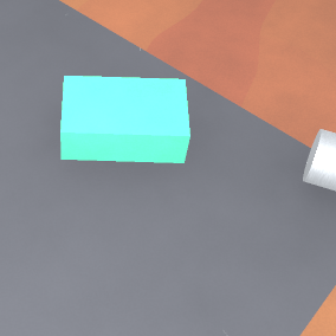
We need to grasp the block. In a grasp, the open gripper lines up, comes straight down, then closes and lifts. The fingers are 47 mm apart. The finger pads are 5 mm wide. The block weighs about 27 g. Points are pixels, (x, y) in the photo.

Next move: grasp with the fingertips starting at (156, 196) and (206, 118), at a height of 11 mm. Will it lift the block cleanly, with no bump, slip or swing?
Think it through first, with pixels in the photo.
Way in: clear.
The fingers overlap it by 7 mm from their tips.
They only catch its edge, so the first finger pushes it aside.
Answer: No
